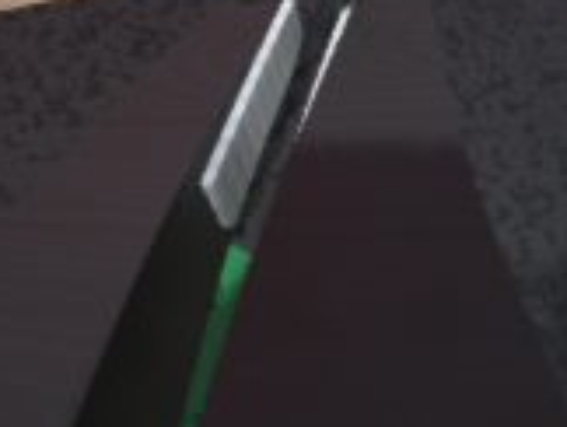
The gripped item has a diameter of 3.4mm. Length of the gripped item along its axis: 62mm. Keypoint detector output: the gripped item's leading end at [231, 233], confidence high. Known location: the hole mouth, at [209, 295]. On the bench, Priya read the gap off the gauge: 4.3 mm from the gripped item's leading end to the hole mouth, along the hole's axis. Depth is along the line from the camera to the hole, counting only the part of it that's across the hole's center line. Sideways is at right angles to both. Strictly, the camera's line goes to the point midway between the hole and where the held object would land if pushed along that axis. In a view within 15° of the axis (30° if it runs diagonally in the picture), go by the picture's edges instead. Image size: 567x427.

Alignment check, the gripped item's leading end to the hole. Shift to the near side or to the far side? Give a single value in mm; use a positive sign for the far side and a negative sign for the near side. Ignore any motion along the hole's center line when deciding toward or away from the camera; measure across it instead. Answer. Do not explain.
-5.6

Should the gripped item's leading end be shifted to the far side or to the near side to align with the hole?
Near side

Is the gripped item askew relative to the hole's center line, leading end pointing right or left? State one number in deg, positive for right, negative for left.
-18

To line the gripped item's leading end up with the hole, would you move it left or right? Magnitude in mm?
Left, 3.9 mm

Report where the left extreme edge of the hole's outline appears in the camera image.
[192, 297]

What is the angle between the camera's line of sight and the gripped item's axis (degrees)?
40 degrees

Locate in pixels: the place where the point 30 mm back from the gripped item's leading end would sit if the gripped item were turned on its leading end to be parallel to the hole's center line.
[212, 33]

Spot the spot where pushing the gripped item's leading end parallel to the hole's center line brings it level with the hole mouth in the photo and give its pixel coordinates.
[234, 254]
